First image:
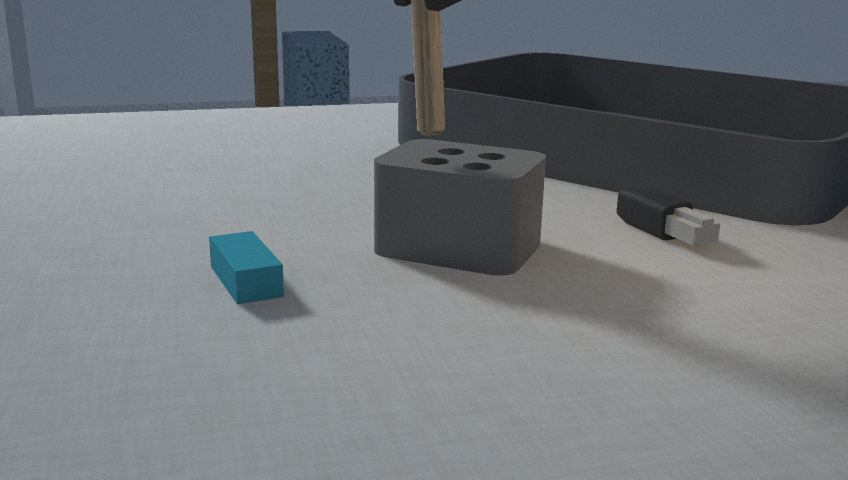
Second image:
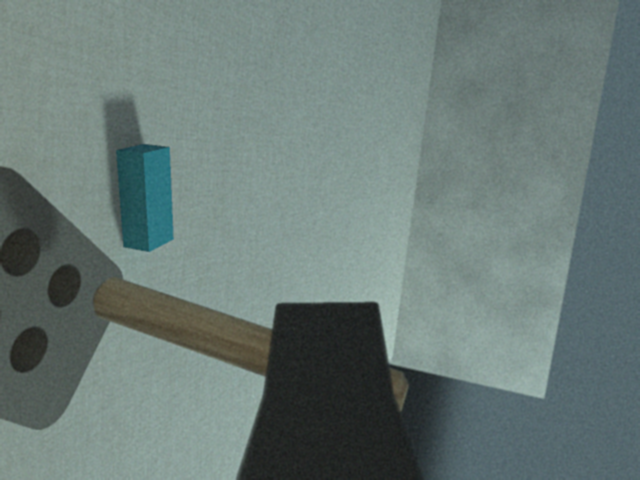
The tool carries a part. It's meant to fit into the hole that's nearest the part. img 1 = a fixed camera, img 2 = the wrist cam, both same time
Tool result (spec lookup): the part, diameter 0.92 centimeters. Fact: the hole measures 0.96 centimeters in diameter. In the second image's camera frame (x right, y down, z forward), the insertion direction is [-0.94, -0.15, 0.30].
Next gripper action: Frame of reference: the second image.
Swing the part's back end 6° toward the top of the picture and 4° toward the viewer, pivoting on its tip. Move the part 1.5 mm toward the viewer. Then push it straight in.
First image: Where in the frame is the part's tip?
(431, 134)
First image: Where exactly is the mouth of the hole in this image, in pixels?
(435, 161)
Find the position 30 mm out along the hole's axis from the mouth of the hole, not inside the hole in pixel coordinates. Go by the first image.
(437, 70)
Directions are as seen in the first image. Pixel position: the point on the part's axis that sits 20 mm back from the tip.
(428, 73)
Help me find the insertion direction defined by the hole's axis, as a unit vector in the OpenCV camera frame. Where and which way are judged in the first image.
[-0.02, 0.94, 0.33]
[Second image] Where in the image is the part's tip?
(102, 295)
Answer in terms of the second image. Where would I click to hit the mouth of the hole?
(64, 285)
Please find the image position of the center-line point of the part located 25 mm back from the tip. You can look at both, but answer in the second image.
(204, 330)
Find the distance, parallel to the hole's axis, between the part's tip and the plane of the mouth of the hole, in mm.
8.9 mm
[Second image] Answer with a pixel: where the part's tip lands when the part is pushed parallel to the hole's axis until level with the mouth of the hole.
(69, 287)
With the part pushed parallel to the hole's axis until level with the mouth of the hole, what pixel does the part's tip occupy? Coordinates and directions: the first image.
(430, 160)
